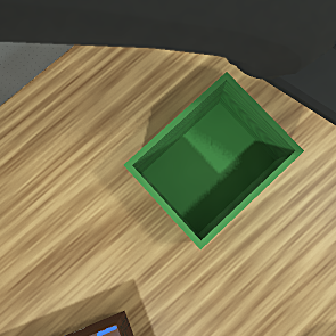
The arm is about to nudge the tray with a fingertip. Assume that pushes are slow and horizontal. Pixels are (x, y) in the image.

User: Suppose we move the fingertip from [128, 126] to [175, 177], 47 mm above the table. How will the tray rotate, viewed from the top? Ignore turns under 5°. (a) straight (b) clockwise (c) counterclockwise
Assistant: c
